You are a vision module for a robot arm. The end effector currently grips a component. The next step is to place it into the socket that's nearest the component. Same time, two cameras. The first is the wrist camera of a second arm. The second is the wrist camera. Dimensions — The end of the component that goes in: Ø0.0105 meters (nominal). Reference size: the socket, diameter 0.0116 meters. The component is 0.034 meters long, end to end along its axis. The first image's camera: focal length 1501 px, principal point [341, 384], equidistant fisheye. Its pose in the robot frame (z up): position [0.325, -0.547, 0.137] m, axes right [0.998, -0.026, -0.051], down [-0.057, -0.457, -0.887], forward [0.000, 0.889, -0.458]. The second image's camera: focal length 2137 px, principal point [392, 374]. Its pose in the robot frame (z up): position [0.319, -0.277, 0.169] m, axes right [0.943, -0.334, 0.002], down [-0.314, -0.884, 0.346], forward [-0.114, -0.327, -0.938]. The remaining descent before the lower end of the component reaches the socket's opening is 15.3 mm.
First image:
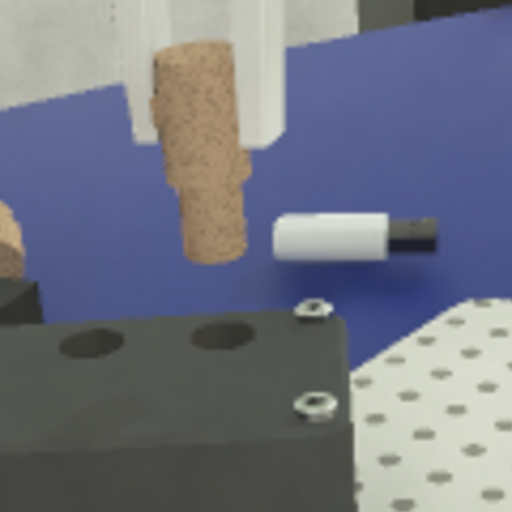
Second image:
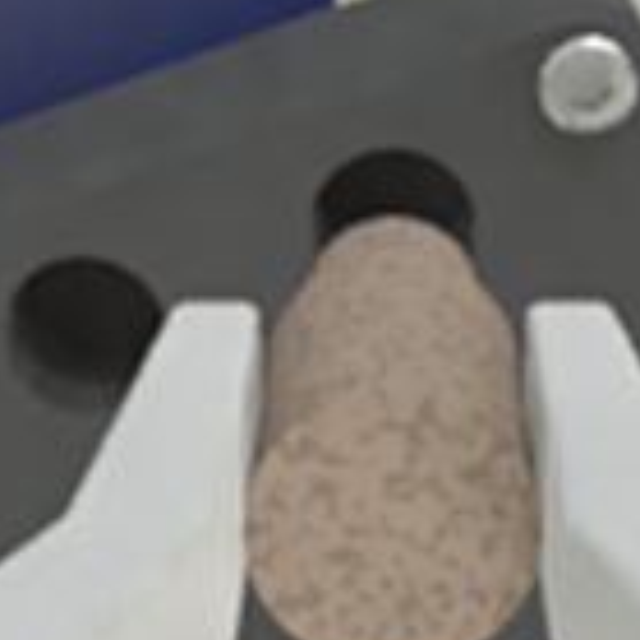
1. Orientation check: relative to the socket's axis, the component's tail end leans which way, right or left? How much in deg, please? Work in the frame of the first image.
0 degrees
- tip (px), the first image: [215, 252]
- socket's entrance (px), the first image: [223, 335]
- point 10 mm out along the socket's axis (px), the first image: [217, 281]
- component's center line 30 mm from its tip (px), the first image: [199, 78]
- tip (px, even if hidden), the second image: [392, 298]
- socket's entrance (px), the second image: [392, 230]
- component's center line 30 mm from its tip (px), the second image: [392, 495]
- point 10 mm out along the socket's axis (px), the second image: [392, 275]
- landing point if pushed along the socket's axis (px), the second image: [392, 227]
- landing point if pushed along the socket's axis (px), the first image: [223, 335]
